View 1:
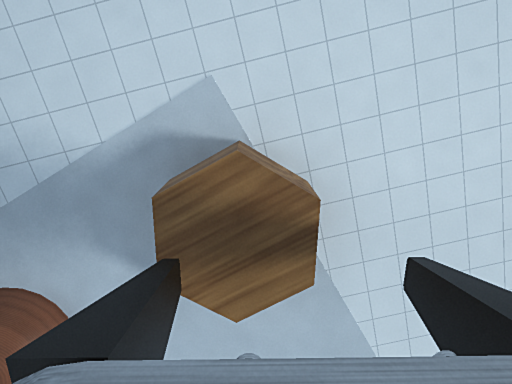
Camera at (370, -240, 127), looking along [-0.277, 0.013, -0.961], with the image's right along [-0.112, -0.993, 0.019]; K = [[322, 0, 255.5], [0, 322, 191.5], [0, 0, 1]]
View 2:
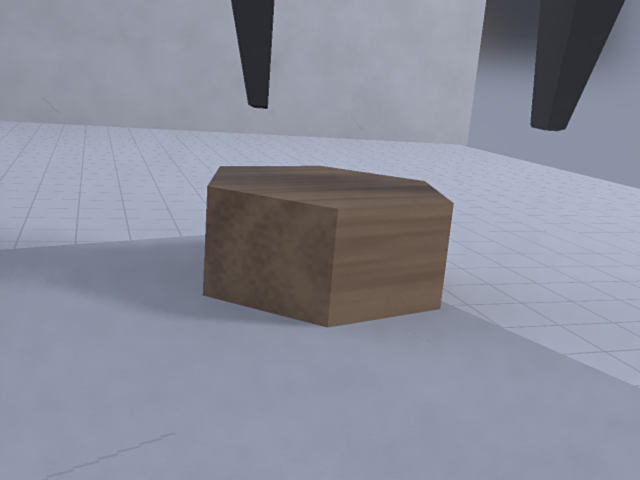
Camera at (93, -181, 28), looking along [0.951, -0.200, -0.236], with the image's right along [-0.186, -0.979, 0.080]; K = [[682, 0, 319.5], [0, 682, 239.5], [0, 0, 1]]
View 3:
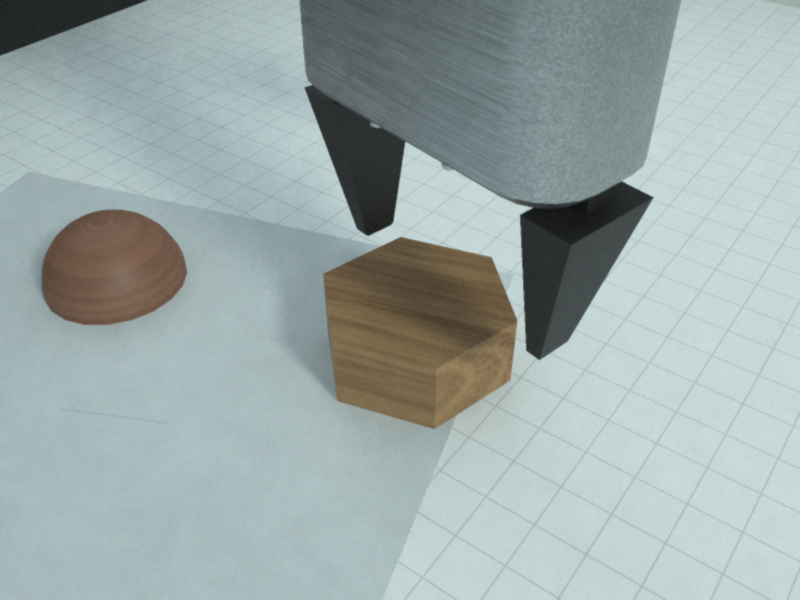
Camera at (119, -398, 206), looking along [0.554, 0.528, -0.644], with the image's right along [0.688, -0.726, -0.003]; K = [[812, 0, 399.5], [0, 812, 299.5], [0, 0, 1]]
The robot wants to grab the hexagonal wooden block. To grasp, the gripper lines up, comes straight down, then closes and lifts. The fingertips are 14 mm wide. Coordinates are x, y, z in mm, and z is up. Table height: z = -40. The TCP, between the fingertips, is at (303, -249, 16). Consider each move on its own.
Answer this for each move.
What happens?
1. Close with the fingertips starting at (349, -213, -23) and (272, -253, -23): It's held firmly, and lifts cleanly.
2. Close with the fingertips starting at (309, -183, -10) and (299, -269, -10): It's held firmly, and lifts cleanly.
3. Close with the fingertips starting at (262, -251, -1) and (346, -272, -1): The fingers miss it, and close on air.
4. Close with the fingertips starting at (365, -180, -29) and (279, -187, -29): It slips out as the fingers close.
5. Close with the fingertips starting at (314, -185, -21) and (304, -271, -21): It's held firmly, and lifts cleanly.
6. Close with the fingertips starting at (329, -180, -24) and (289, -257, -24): A finger hits the hexagonal wooden block on the way in.
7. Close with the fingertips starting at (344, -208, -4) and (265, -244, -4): The fingers miss it, and close on air.
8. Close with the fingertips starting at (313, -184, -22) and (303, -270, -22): It's held firmly, and lifts cleanly.
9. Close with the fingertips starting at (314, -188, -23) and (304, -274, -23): It's held firmly, and lifts cleanly.
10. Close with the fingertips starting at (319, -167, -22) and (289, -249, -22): A finger hits the hexagonal wooden block on the way in.
